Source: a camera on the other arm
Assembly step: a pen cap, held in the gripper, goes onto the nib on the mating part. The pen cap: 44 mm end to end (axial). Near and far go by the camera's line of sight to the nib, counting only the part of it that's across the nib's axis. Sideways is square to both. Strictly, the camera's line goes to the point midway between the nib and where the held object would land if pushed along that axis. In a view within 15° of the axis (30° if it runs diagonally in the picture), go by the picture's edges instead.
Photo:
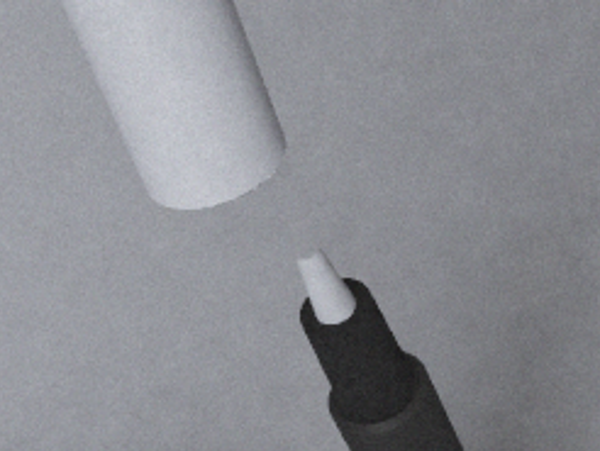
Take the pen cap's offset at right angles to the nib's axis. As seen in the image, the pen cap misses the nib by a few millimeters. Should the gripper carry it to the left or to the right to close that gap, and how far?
To the right, 3.1 mm
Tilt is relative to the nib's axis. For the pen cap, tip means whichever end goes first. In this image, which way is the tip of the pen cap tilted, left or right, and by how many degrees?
Left, 5 degrees
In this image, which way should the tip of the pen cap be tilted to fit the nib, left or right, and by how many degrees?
Right, 5 degrees
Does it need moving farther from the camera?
No.
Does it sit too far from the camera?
Yes.
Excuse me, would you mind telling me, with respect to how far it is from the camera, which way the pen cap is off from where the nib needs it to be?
Too far from the camera
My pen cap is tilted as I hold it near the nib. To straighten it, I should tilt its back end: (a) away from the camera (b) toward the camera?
b
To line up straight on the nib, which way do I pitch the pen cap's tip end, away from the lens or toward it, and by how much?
Away from the lens, 9°
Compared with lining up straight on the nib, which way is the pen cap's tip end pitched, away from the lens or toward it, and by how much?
Toward the lens, 9°
